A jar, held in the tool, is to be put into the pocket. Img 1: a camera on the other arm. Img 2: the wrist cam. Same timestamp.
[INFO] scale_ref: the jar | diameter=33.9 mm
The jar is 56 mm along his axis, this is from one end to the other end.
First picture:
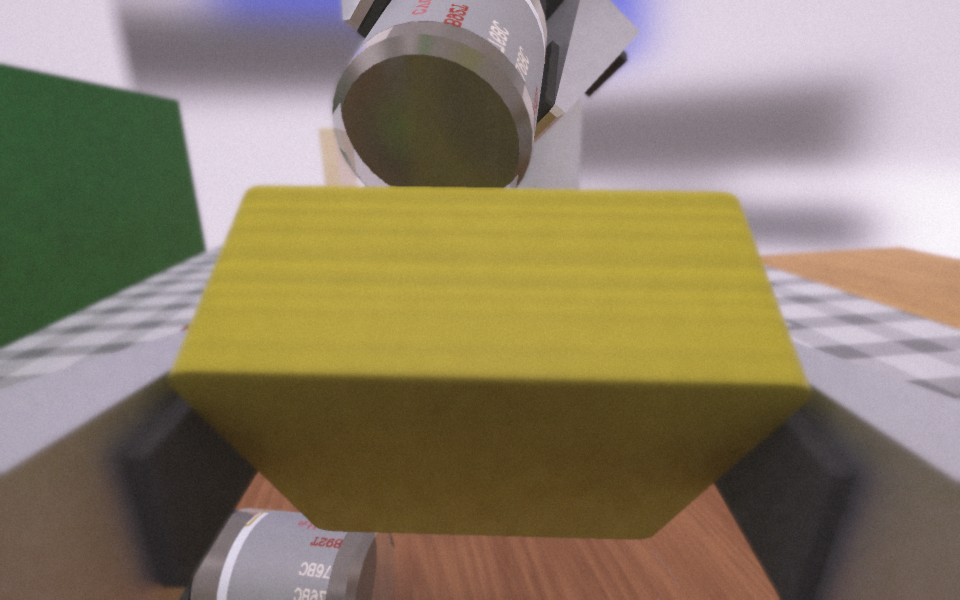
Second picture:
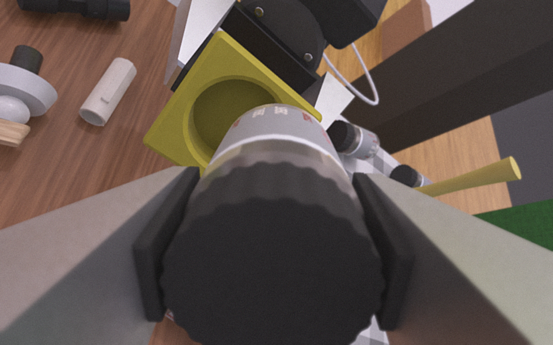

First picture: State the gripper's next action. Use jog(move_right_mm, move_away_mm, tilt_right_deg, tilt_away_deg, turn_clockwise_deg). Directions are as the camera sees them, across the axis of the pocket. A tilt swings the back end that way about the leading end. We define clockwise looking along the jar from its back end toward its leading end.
jog(10.2, 5.7, -7, -5, 0)
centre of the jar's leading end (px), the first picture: [428, 146]
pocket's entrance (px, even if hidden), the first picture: [484, 313]
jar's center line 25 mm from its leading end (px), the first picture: [454, 76]
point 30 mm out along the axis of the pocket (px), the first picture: [487, 174]
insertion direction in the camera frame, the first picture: [-0.03, 0.81, -0.58]
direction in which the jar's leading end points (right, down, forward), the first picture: [-0.14, 0.74, -0.65]
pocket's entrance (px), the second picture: [237, 130]
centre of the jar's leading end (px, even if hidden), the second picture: [276, 156]
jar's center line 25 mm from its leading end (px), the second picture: [275, 193]
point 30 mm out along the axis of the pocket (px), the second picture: [239, 156]
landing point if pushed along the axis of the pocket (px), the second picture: [266, 131]
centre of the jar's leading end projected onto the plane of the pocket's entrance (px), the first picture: [411, 283]
